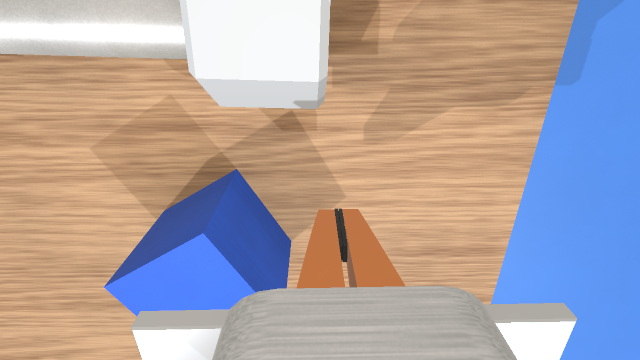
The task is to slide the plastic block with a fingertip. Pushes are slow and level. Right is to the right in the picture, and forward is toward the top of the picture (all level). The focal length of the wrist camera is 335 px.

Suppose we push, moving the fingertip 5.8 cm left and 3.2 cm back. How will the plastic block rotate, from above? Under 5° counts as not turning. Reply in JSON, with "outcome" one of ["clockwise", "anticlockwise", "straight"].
{"outcome": "straight"}

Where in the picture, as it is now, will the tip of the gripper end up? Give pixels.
(210, 277)
